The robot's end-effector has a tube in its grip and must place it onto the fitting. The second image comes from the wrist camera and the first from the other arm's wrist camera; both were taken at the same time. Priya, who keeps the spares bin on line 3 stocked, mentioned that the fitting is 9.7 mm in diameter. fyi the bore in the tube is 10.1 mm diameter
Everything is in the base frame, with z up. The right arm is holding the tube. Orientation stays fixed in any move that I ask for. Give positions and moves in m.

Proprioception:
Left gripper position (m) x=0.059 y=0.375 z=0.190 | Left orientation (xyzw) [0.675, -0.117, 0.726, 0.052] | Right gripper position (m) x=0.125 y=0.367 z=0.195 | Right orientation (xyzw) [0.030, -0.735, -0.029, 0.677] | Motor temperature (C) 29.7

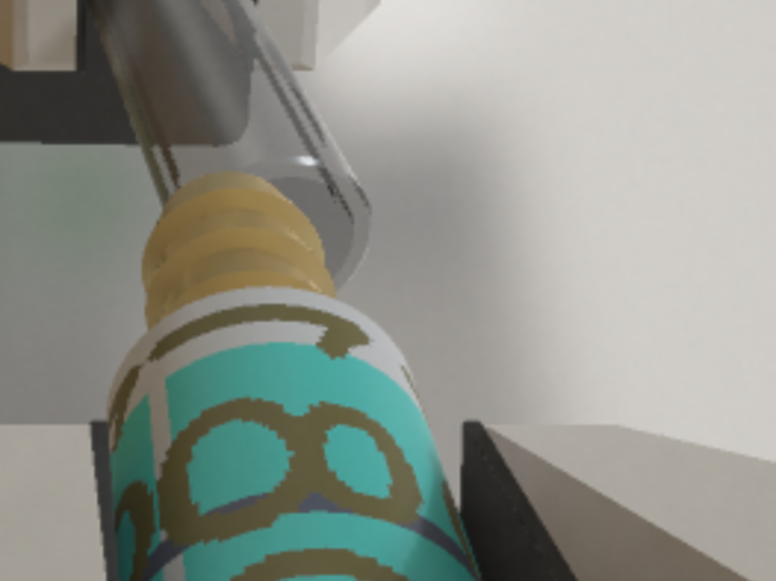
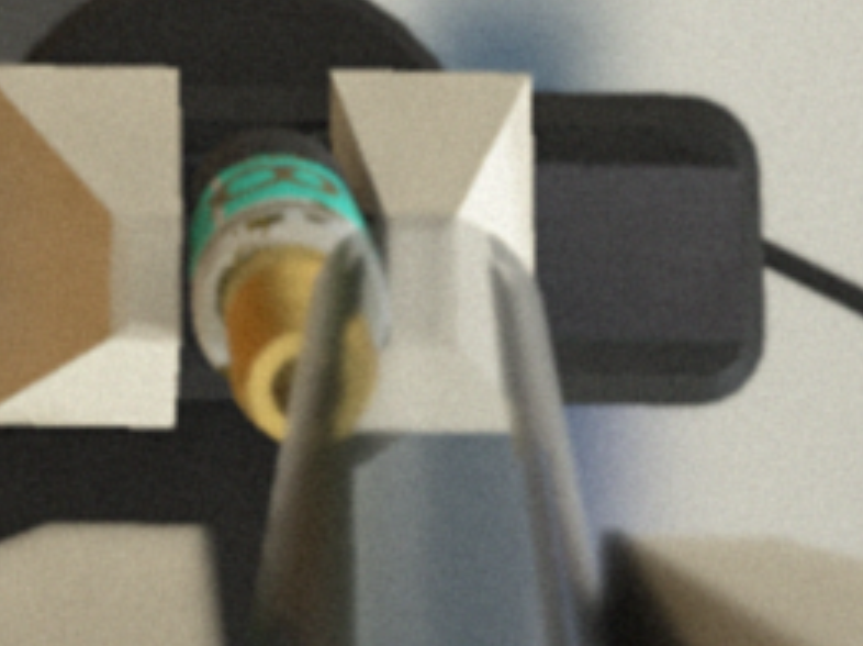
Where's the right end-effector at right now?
x=0.125 y=0.367 z=0.195
